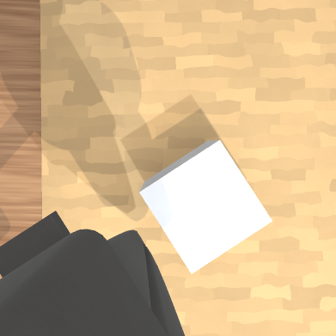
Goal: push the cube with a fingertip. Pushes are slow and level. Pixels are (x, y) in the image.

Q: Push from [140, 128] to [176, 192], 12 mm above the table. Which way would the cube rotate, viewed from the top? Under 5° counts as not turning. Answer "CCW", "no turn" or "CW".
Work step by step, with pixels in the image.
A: In the image, it goes mostly down.
The center of mass is at [200, 199]. Projected to the push's height, it's at [198, 195].
The push's line passes left of the center of mass.
Pushing down, left of the center of mass, turns it counterclockwise.
Answer: CCW
